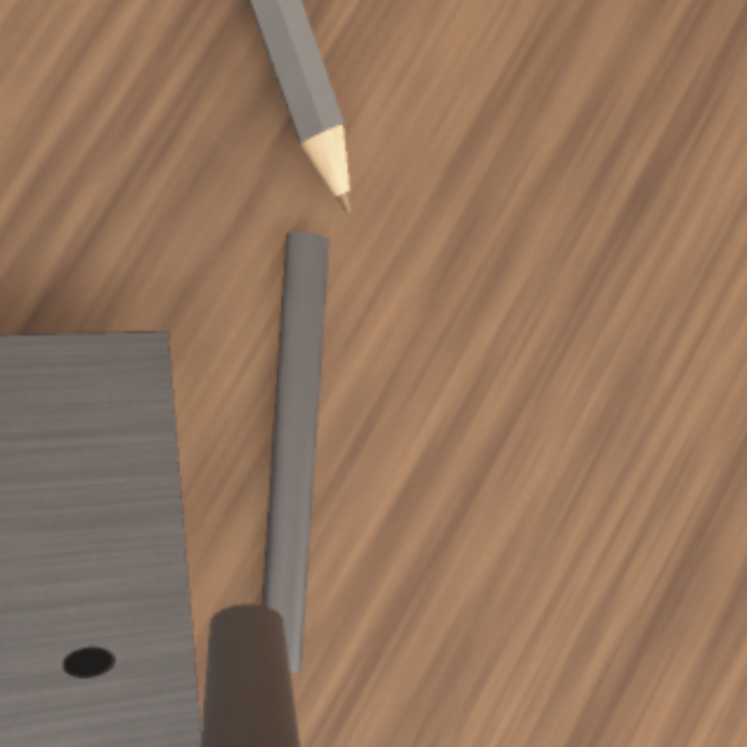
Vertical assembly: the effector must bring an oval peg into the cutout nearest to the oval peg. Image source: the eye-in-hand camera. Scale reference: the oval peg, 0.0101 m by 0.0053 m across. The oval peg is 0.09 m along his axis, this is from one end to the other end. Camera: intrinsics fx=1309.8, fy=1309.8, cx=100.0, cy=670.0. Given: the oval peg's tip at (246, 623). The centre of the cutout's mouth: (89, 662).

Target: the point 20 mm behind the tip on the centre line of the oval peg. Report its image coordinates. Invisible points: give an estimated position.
(247, 664)
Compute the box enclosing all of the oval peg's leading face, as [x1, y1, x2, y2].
[210, 604, 283, 641]
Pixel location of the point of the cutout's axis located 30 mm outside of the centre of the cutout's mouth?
(163, 672)
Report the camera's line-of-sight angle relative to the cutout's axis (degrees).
23
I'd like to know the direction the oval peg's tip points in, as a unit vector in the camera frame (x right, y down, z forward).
[0.10, -0.29, 0.95]
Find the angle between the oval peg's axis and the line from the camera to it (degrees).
15
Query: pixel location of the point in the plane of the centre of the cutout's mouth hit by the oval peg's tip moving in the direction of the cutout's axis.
(89, 615)
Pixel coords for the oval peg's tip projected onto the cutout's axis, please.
(245, 683)
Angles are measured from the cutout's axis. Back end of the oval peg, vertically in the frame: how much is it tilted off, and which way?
16°, down
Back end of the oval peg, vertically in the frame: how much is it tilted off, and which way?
16°, down
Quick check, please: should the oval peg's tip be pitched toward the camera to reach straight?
Yes
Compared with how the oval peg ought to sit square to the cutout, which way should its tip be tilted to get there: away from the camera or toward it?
Toward it
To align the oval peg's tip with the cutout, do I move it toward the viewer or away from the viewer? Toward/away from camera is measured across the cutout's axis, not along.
Away
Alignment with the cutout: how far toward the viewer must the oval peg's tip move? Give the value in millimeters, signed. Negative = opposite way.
-0.8
